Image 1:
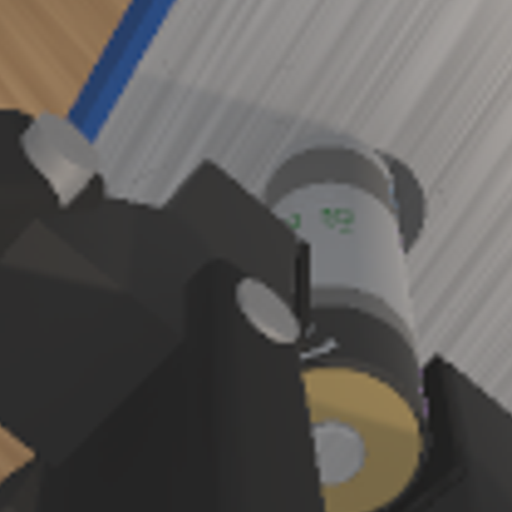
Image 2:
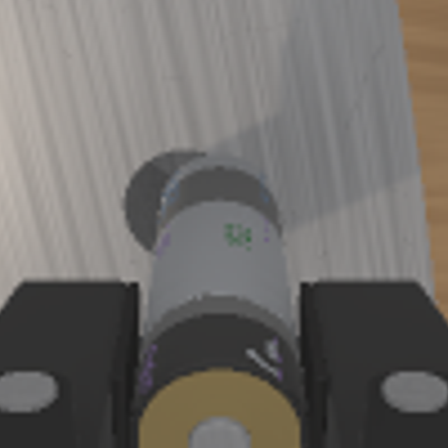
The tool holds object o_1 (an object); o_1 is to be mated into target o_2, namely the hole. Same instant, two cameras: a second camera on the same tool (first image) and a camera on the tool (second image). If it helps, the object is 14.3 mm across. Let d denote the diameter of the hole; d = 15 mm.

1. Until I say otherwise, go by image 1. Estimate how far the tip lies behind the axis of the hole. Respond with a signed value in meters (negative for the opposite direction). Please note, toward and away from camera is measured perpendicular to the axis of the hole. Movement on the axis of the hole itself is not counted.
-0.0028
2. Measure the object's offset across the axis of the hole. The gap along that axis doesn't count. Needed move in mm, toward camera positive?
-2.8 mm
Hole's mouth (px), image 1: [359, 211]
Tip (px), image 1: [328, 193]
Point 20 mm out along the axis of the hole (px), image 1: [364, 289]
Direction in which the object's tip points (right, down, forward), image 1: [0.01, -0.35, 0.94]
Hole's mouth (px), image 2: [184, 207]
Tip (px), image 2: [219, 208]
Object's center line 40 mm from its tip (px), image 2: [219, 376]
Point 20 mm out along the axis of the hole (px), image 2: [178, 276]
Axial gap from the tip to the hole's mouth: 0.0013 m
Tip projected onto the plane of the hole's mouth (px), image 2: [219, 204]
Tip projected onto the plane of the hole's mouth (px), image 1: [328, 188]
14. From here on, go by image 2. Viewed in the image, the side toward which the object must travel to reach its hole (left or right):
Left
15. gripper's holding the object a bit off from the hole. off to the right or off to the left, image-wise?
to the right
